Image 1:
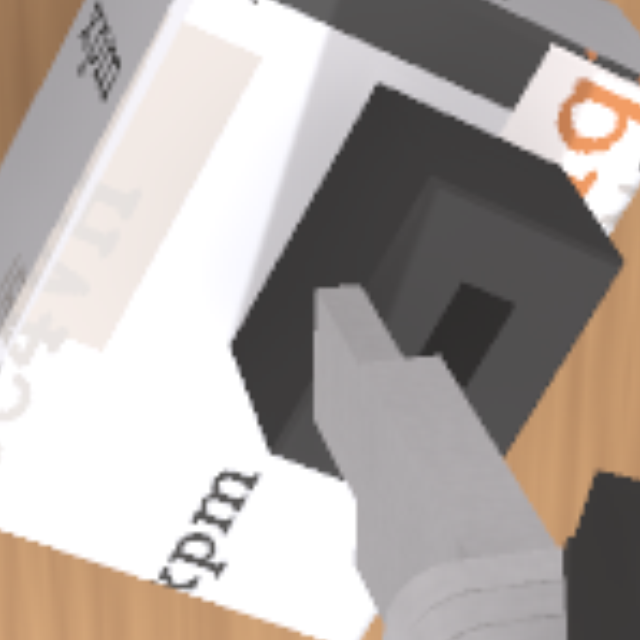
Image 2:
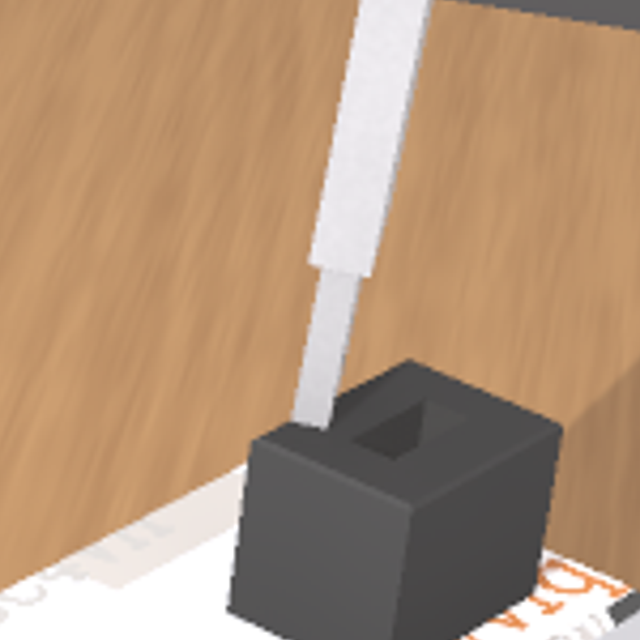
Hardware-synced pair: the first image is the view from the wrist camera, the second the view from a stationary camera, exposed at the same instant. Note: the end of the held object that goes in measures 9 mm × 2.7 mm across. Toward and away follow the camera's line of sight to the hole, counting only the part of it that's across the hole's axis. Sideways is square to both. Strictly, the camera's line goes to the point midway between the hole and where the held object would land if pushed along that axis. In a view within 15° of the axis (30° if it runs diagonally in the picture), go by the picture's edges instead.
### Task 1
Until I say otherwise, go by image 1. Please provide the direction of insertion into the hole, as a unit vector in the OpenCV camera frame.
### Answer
[-0.25, -0.53, 0.81]

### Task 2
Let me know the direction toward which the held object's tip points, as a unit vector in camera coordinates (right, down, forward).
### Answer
[-0.30, -0.52, 0.80]

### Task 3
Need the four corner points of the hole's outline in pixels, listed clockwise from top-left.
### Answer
[462, 281], [516, 304], [435, 438], [381, 416]

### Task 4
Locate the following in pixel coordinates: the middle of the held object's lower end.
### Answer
[334, 349]

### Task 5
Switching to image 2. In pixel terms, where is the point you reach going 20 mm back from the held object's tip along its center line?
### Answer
[365, 160]

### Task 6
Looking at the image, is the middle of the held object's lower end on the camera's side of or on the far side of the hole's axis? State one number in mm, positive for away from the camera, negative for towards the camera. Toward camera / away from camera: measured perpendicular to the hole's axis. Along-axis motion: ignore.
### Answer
+1.9

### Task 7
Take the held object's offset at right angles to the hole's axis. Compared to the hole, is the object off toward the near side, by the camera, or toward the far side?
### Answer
Toward the far side, 1.9 mm.

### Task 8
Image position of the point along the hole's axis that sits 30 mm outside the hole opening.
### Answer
[467, 60]

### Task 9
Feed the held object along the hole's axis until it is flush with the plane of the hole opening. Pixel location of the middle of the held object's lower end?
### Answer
[316, 403]

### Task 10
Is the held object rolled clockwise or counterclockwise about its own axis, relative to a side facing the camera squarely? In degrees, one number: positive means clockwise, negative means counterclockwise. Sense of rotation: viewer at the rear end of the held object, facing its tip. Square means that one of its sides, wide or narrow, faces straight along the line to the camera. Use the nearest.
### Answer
+2

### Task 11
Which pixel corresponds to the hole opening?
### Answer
[409, 429]

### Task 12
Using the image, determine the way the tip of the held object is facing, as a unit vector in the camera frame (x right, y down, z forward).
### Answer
[-0.17, 0.90, 0.40]

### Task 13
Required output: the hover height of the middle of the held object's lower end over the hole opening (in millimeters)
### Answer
0.2

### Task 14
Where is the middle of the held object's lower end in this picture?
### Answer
[316, 400]

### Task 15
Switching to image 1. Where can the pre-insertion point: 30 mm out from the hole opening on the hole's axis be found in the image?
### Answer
[584, 626]

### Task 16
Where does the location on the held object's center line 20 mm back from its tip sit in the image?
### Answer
[426, 516]

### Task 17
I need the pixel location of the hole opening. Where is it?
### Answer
[448, 360]

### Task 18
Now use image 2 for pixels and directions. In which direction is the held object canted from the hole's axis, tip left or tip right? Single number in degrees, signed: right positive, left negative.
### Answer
-3

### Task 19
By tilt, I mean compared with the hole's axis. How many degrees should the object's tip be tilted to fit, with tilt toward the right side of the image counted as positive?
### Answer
3°

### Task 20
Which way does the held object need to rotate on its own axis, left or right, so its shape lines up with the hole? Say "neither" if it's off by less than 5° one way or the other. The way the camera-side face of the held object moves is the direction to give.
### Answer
Left

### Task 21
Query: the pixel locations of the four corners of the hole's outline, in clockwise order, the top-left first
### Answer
[348, 440], [425, 399], [469, 418], [393, 459]

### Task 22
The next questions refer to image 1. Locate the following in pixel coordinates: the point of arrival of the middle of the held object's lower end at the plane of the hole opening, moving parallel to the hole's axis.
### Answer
[334, 348]
